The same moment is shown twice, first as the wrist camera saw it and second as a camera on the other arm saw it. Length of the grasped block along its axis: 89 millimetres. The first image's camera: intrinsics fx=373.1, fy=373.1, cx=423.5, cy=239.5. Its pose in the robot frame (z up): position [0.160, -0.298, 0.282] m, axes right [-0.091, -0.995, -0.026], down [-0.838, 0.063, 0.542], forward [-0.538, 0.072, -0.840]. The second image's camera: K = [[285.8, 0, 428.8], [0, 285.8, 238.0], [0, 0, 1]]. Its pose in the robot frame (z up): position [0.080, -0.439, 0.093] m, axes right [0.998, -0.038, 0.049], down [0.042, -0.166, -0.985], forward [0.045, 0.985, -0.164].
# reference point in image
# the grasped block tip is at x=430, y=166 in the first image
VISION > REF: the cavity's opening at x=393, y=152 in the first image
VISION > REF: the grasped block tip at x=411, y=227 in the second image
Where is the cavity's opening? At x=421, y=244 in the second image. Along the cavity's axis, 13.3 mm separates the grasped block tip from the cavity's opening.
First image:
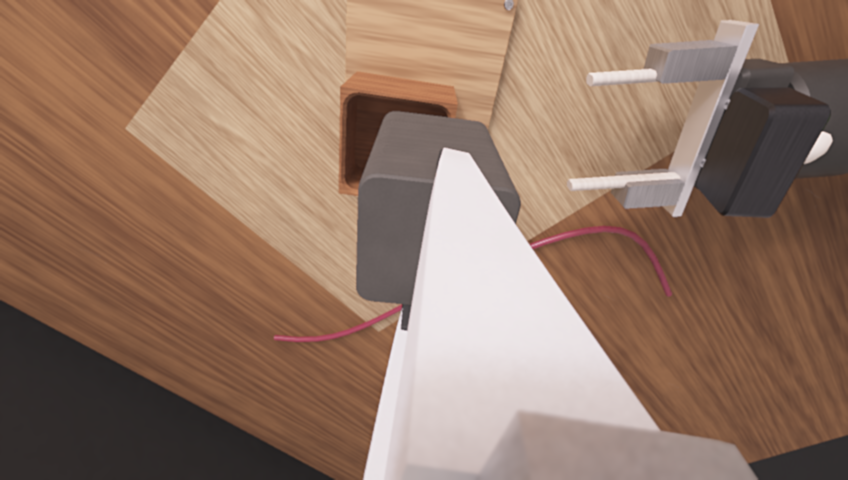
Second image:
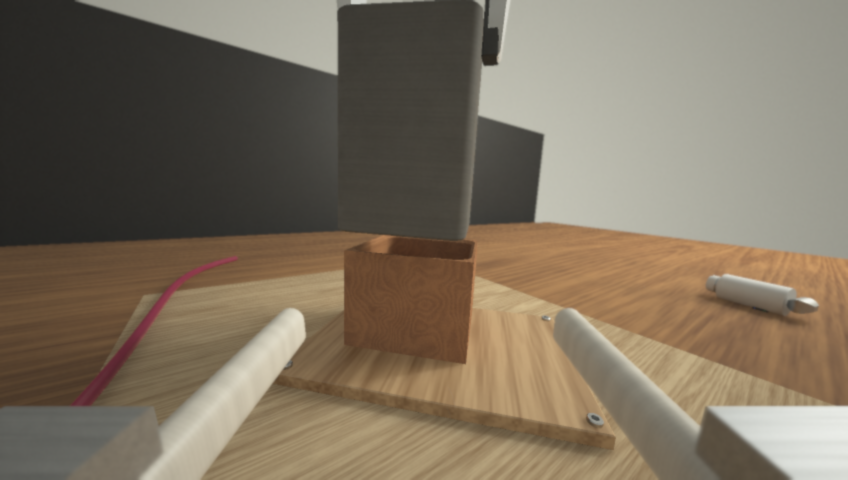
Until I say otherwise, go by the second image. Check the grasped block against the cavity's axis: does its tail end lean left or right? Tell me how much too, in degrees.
0°
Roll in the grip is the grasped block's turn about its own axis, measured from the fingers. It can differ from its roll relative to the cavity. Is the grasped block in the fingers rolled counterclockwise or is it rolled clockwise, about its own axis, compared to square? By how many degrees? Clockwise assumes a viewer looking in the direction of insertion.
counterclockwise, 6°
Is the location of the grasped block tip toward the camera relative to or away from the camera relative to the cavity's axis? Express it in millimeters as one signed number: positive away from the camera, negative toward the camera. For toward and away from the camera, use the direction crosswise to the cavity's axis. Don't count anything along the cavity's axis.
-22
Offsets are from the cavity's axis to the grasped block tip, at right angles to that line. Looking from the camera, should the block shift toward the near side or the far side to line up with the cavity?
Far side
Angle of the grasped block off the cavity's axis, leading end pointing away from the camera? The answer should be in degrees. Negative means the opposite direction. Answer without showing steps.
1
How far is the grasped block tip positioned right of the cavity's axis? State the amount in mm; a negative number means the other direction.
-6
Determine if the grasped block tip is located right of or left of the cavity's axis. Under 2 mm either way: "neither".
left
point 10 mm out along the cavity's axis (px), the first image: x=392, y=157
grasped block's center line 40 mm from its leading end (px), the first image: x=431, y=195
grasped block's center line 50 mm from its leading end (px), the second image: x=415, y=127
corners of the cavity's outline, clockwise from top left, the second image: x=353, y=249, x=390, y=234, x=472, y=240, x=467, y=260
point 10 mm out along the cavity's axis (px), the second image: x=421, y=228
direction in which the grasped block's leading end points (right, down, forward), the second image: [-0.05, 0.98, 0.18]
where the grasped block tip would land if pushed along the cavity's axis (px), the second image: x=410, y=251
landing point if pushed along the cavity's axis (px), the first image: x=430, y=158
